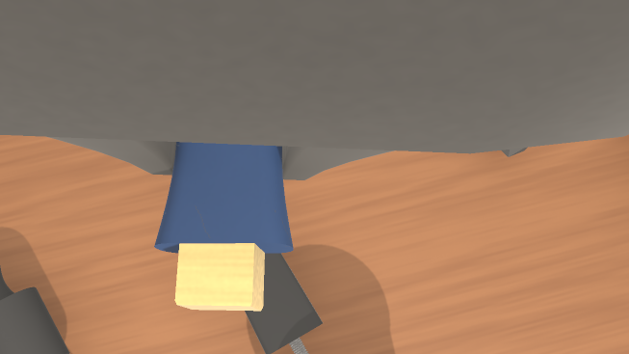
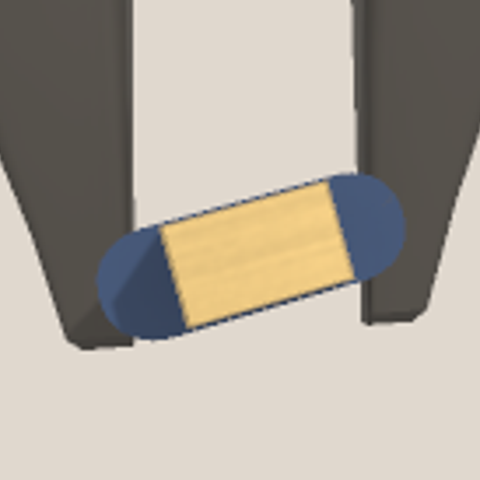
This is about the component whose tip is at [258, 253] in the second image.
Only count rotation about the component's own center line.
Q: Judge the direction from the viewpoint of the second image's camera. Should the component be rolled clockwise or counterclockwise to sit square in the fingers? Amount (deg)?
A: 13 deg clockwise
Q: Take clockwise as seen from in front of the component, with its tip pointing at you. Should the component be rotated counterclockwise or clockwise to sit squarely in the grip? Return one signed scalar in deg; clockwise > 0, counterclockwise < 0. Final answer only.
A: 13
